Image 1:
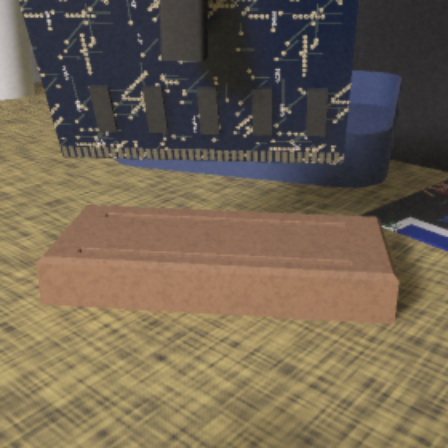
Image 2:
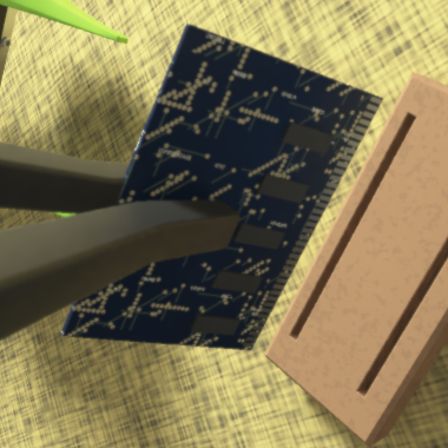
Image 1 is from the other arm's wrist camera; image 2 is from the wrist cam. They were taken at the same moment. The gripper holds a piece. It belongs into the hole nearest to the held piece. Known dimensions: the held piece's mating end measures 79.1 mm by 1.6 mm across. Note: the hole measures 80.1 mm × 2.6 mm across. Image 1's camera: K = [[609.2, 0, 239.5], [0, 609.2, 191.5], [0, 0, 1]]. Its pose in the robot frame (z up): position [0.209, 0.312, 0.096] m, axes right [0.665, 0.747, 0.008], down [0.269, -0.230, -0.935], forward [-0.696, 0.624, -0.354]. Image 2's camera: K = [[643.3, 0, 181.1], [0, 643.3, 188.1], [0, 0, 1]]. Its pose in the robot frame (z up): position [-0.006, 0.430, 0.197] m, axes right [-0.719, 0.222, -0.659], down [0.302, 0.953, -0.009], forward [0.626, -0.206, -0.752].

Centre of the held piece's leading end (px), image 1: (200, 159)
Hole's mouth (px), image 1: (212, 256)
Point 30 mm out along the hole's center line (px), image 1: (211, 158)
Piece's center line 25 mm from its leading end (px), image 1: (193, 81)
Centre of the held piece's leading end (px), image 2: (311, 232)
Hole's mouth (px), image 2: (348, 233)
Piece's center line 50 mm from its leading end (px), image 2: (151, 198)
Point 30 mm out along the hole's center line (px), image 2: (297, 238)
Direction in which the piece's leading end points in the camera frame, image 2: [0.84, 0.19, 0.51]
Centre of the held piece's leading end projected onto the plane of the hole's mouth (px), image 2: (360, 228)
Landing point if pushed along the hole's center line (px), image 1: (202, 252)
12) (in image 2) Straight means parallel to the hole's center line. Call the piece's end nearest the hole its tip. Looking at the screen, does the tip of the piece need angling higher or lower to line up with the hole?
Higher
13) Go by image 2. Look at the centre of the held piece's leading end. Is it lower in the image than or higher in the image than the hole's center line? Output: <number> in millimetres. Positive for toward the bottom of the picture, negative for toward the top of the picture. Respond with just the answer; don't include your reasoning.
-1.4
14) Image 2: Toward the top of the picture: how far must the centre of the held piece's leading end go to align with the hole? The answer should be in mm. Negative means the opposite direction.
-1.4
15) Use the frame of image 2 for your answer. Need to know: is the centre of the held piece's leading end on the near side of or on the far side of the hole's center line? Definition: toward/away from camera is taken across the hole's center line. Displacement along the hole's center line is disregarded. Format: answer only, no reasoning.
Near side
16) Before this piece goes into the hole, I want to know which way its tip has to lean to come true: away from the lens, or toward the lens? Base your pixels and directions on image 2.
Away from the lens
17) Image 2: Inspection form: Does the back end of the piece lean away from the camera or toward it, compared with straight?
The back end leans 16° away from the camera.
